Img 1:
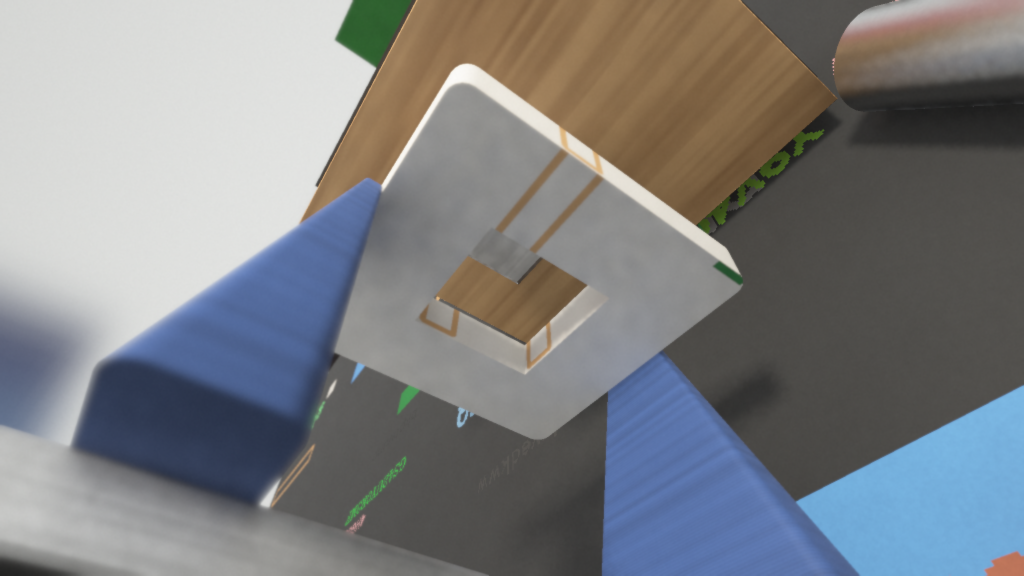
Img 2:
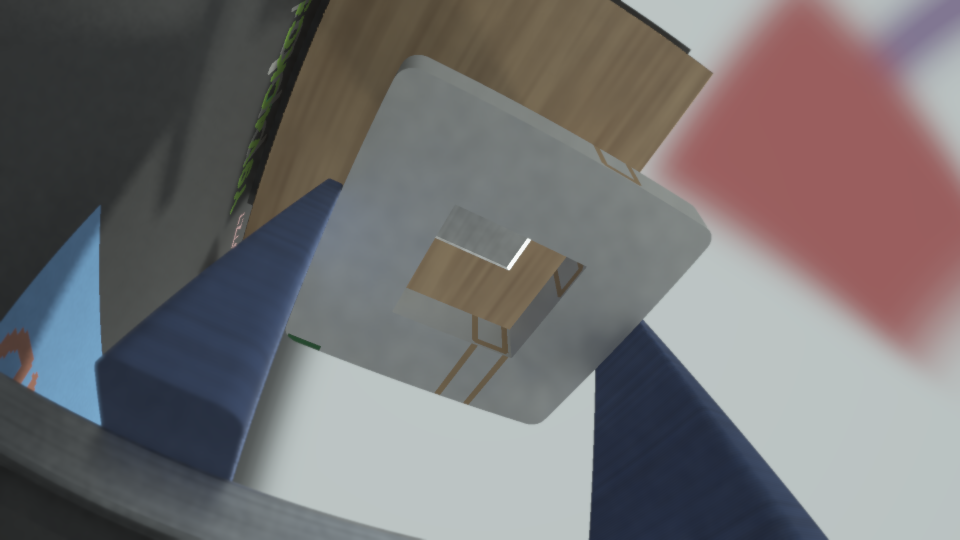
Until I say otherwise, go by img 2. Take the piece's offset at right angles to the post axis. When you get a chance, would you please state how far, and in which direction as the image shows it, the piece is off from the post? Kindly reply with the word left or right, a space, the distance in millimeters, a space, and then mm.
left 1.1 mm
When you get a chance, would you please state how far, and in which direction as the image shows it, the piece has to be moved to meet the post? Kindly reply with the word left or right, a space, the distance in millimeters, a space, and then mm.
right 1.1 mm
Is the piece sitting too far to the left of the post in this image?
Yes
